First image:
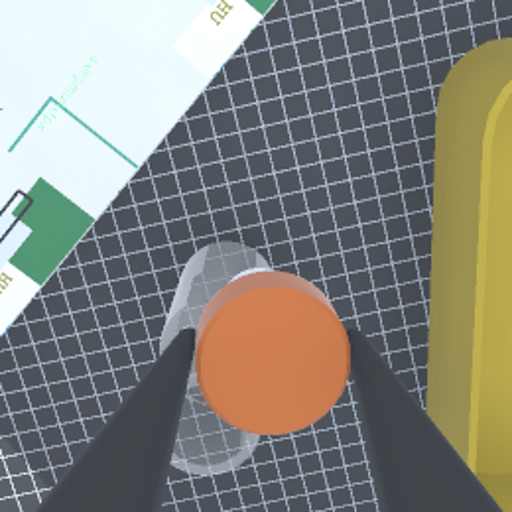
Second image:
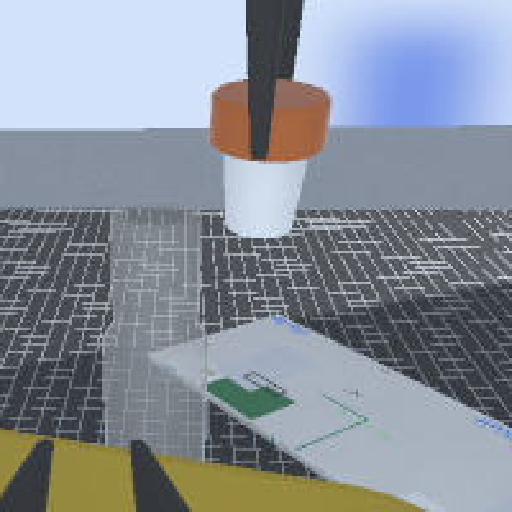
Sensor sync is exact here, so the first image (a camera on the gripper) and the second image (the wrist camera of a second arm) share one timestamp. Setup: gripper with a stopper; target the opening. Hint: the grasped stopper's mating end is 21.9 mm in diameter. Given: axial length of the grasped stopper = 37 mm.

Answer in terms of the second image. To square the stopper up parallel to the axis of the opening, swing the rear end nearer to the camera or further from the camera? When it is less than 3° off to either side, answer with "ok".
Further
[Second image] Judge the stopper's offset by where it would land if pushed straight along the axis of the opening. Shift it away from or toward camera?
Away
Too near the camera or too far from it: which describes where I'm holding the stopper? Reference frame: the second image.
Too near the camera.
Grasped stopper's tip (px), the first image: x=258, y=304
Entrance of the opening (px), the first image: x=205, y=426
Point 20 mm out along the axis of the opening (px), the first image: x=197, y=470
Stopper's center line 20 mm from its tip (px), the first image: x=266, y=333
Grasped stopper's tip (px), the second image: x=258, y=224
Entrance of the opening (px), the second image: x=155, y=212
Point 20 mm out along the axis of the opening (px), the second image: x=155, y=148
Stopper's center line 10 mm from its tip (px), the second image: x=261, y=191
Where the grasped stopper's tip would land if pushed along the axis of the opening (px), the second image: x=257, y=234
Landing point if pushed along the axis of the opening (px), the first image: x=259, y=300
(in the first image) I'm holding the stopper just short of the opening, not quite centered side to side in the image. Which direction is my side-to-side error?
Rightward.
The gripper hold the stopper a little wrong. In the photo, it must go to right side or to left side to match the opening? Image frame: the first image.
Left side
